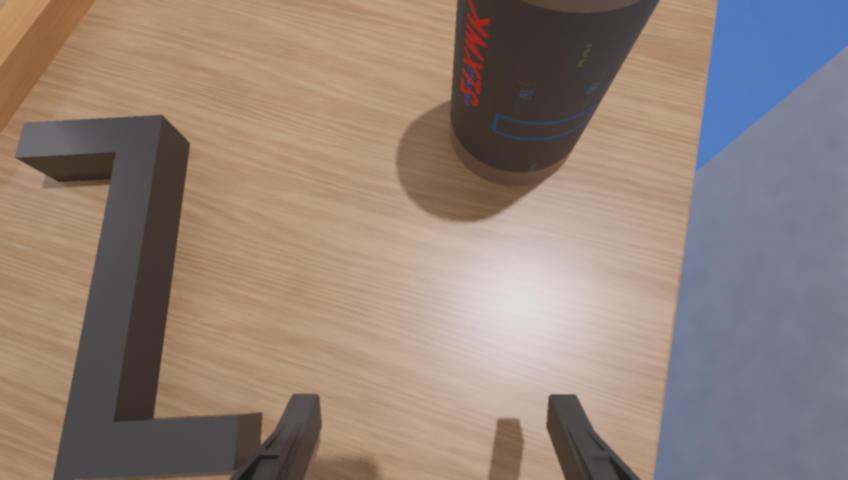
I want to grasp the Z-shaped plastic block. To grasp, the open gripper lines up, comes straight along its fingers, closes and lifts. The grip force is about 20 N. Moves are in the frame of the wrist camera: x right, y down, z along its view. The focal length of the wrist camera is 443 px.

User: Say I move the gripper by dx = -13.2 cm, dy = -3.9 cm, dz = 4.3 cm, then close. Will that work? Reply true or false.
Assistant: true

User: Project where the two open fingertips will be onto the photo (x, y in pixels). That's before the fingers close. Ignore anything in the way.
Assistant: (33, 281) and (205, 280)

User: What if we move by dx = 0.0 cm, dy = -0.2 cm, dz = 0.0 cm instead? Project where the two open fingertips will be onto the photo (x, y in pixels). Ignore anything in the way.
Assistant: (321, 403) and (546, 403)
